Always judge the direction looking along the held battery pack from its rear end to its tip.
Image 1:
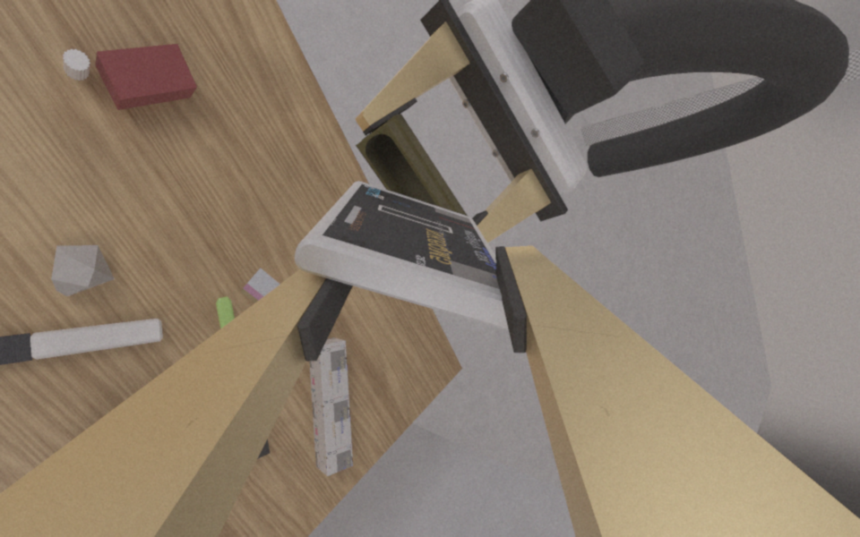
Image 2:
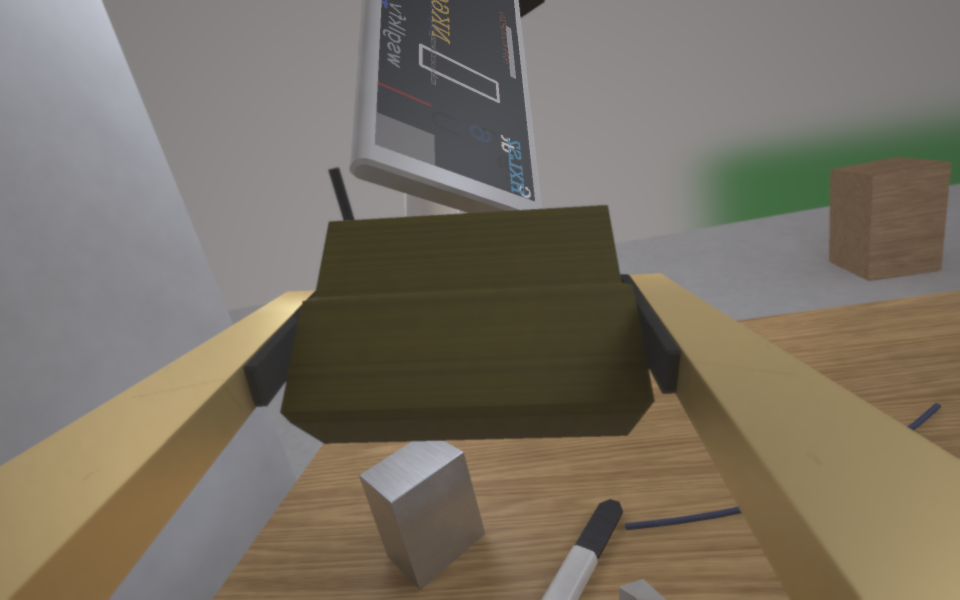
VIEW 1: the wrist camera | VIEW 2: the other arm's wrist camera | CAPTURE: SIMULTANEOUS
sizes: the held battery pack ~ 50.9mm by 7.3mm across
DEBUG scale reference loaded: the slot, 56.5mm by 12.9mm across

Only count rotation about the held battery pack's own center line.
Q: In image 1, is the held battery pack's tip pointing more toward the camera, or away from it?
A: Away
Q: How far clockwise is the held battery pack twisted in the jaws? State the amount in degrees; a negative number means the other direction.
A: +23
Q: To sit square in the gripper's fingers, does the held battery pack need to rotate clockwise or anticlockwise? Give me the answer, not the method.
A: Anticlockwise
